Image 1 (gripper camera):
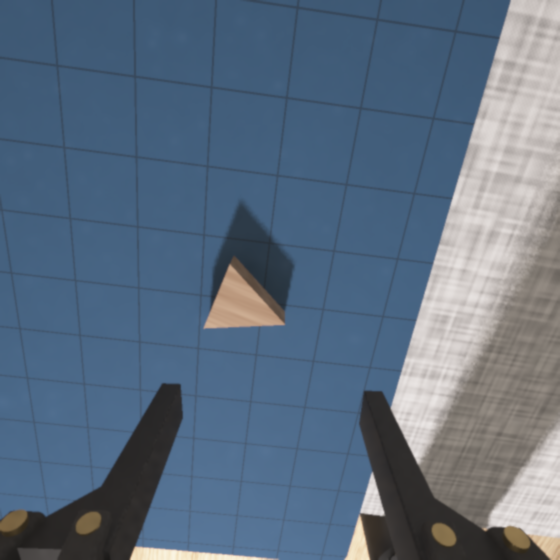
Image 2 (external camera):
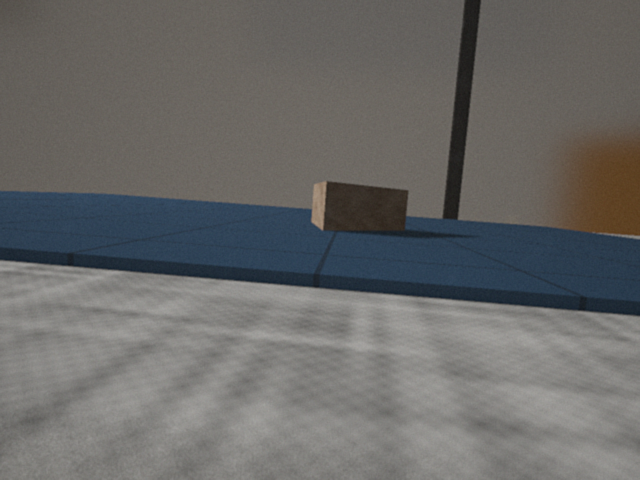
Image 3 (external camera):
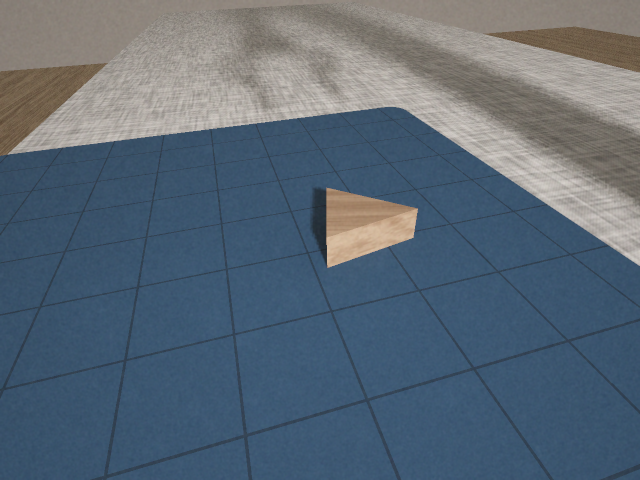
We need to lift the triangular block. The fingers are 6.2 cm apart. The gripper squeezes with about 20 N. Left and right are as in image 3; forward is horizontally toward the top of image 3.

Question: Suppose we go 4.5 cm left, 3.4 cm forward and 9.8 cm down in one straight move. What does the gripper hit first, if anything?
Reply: Nothing
